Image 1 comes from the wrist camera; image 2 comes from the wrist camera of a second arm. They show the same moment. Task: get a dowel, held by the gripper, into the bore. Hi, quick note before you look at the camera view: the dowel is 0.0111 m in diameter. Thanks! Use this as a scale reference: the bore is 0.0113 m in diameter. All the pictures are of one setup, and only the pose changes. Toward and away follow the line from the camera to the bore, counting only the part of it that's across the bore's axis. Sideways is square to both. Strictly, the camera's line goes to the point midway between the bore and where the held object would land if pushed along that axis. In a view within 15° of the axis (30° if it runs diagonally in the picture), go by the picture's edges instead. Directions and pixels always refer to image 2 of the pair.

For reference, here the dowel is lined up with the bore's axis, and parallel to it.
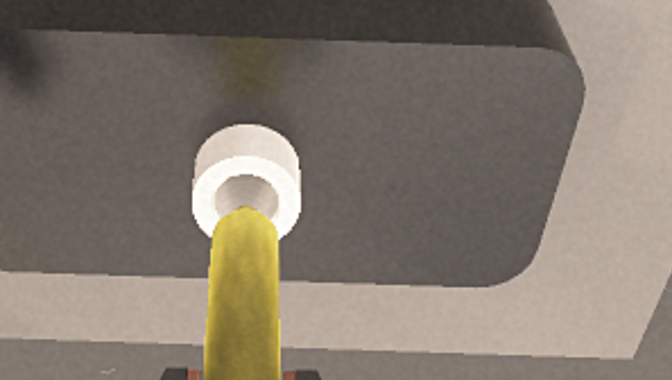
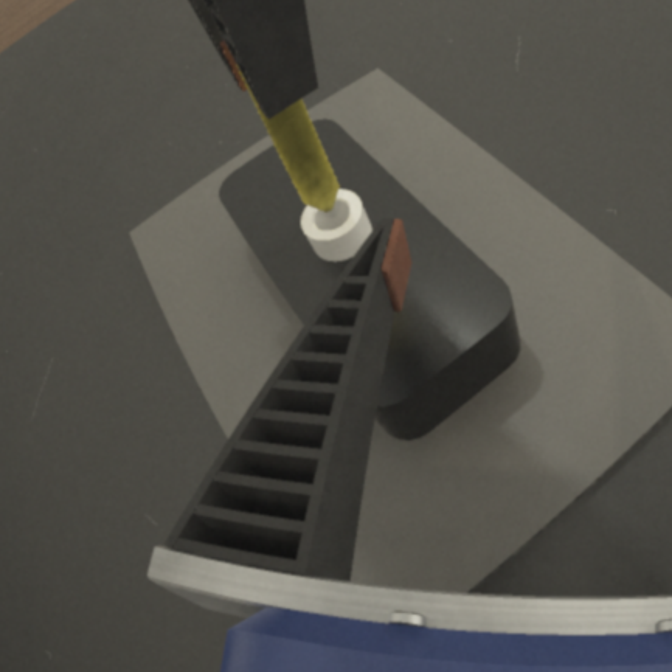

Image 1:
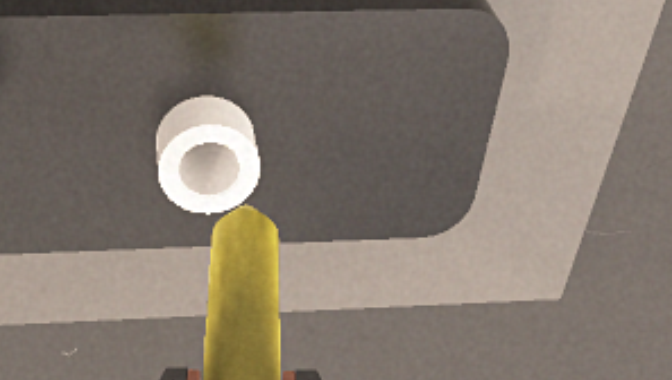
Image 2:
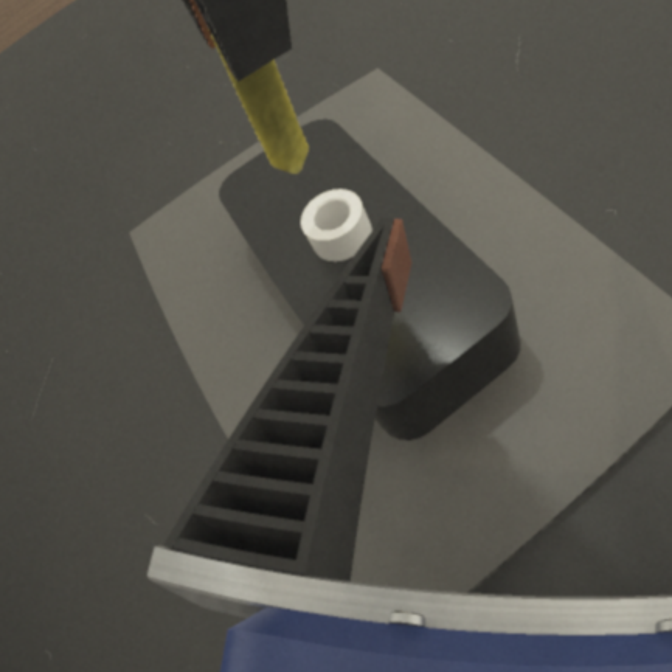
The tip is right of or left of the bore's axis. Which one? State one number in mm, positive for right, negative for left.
-3
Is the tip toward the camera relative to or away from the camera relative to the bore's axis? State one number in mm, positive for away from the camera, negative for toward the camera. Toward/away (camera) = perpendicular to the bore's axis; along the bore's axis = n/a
4

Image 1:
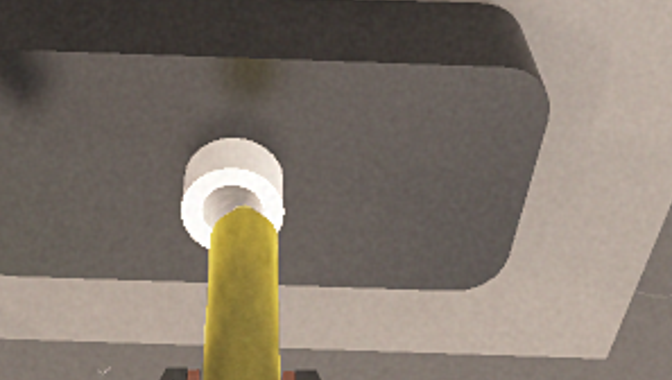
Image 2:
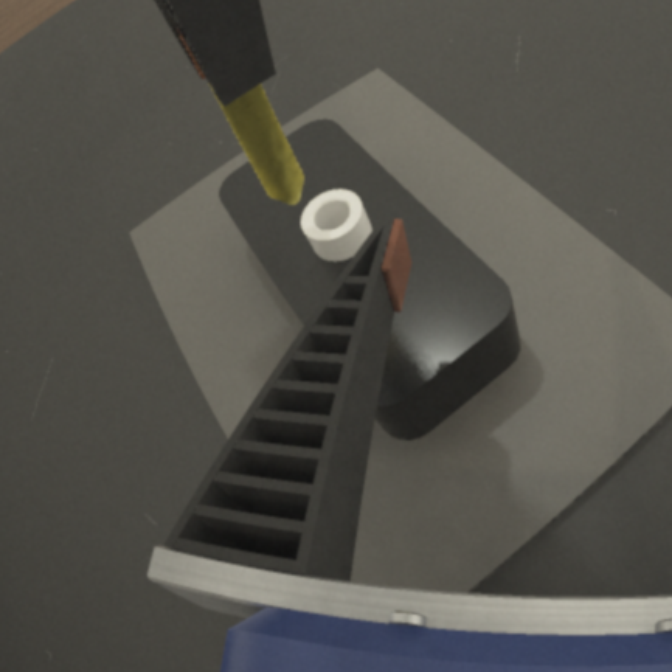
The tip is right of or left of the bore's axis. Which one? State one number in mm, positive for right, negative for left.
-8

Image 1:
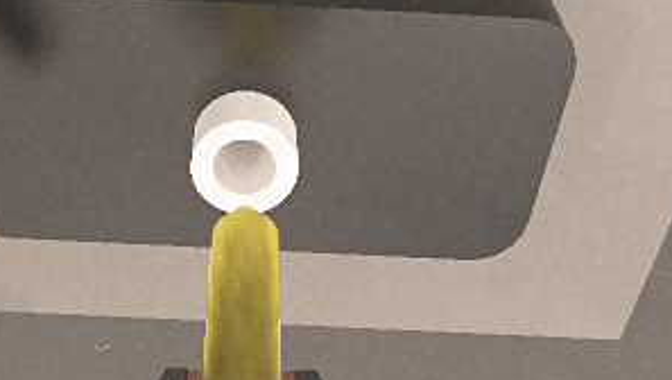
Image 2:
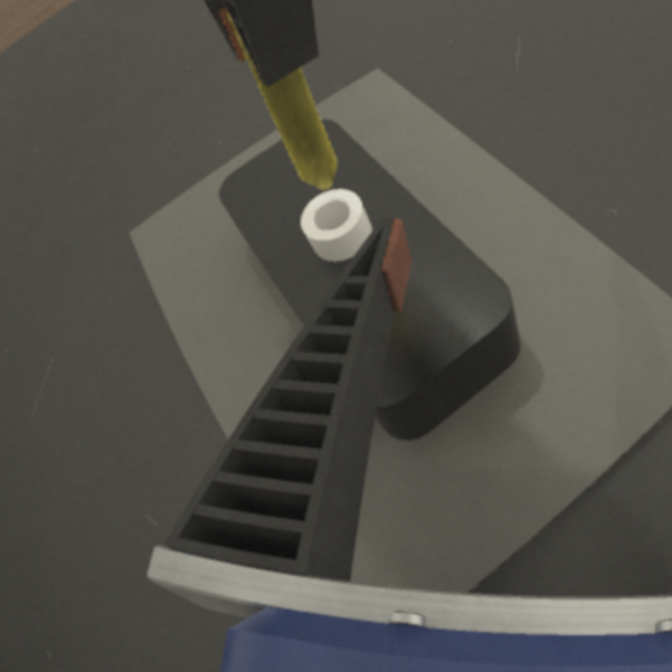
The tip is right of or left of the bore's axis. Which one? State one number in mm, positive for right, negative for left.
2
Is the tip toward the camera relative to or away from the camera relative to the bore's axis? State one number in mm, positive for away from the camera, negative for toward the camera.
1

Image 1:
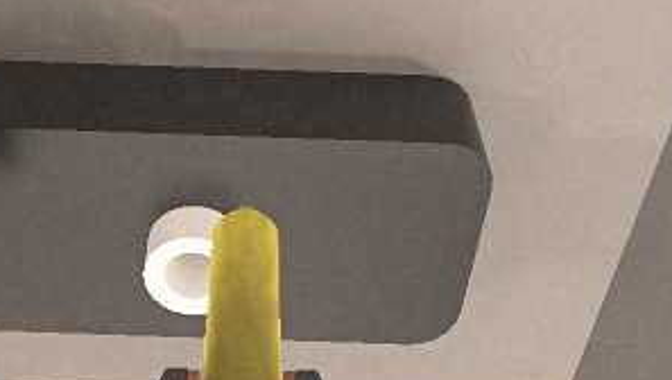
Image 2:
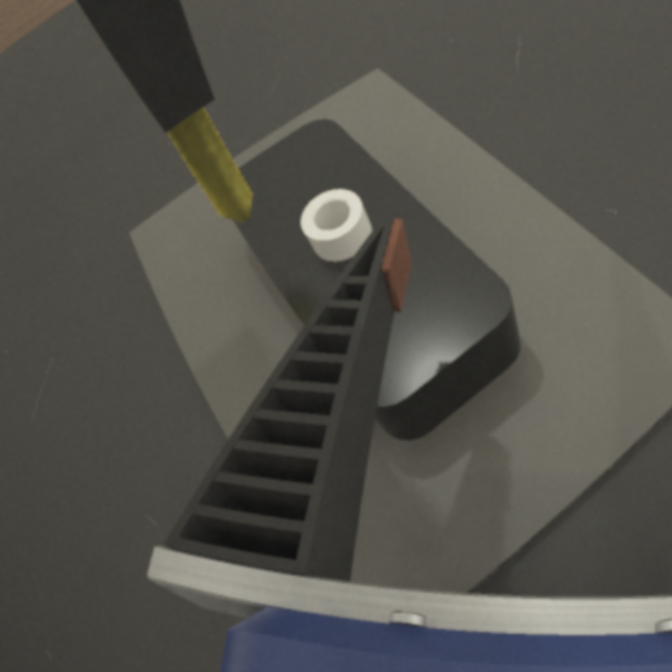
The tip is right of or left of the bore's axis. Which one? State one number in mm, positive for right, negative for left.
-22

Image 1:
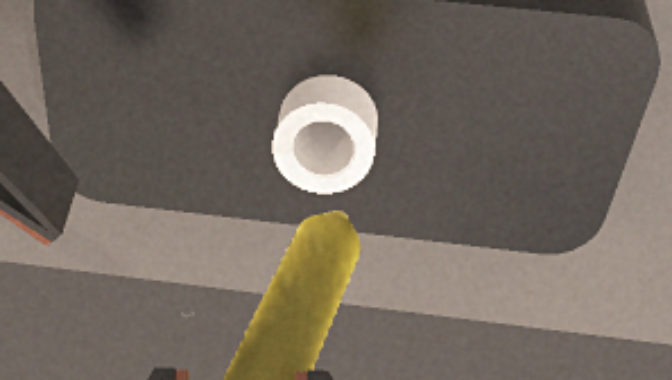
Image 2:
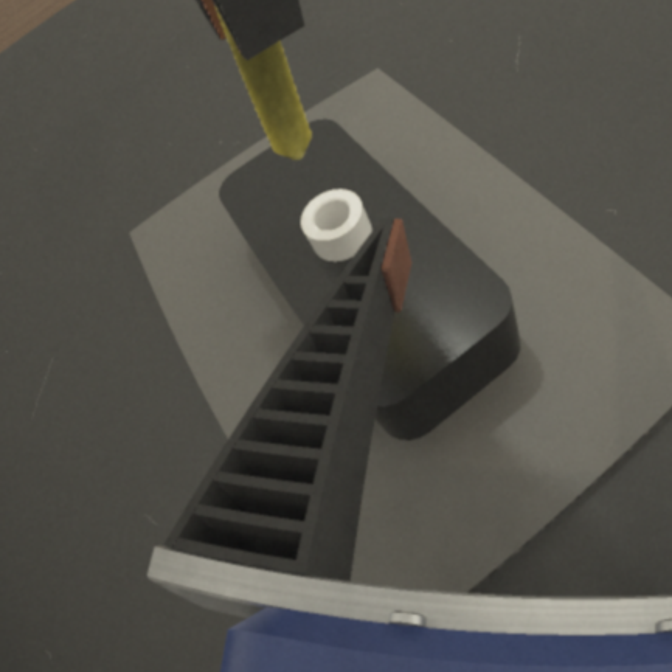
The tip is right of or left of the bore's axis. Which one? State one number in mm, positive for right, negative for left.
-1
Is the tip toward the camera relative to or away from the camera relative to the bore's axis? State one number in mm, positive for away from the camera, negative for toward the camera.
5
